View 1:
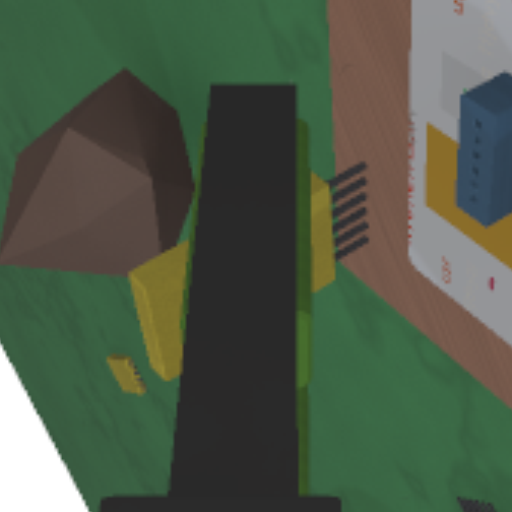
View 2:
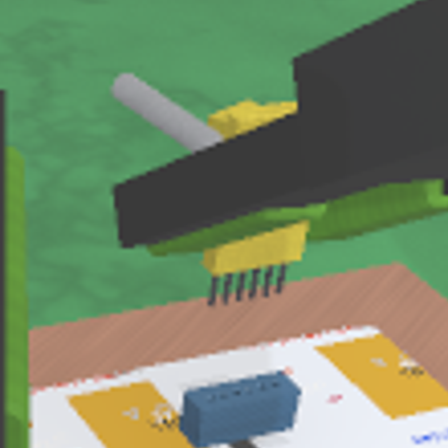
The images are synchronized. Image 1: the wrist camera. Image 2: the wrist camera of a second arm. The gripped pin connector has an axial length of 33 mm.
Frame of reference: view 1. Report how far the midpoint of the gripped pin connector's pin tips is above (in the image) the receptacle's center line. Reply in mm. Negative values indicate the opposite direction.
2.5
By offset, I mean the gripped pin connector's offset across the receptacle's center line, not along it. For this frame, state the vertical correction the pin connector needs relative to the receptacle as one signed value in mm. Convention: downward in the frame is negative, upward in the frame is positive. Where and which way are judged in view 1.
-2.5 mm
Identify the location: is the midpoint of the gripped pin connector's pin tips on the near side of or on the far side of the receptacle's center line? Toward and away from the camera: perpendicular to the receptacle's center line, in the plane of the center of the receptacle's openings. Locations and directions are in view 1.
Far side
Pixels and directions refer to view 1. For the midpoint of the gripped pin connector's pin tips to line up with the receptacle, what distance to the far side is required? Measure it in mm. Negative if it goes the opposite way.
-2.7
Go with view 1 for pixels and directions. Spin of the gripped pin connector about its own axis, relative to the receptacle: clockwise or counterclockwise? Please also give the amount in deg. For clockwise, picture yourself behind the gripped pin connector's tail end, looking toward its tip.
0.0°
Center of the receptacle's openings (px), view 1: (474, 163)
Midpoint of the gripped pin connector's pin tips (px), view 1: (365, 202)
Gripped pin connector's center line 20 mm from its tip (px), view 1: (239, 276)
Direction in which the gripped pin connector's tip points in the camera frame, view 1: [0.79, -0.46, 0.40]
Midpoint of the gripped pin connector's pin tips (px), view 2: (244, 299)
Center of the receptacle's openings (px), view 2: (243, 391)
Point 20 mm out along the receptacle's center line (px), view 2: (263, 286)
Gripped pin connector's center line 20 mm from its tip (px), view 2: (265, 188)
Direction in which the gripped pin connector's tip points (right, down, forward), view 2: [-0.06, 0.80, 0.60]
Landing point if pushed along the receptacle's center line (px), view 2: (229, 379)
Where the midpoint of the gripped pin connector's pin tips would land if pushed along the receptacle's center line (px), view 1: (455, 152)
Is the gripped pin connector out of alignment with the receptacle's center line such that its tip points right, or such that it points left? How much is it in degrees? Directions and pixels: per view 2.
0.1° right
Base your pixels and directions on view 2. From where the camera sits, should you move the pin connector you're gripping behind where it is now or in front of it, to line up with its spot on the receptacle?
In front
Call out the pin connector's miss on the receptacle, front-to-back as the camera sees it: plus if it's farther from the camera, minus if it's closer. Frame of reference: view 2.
+2.7 mm
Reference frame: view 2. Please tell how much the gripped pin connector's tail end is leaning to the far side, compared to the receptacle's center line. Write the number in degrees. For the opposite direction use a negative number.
-0.6
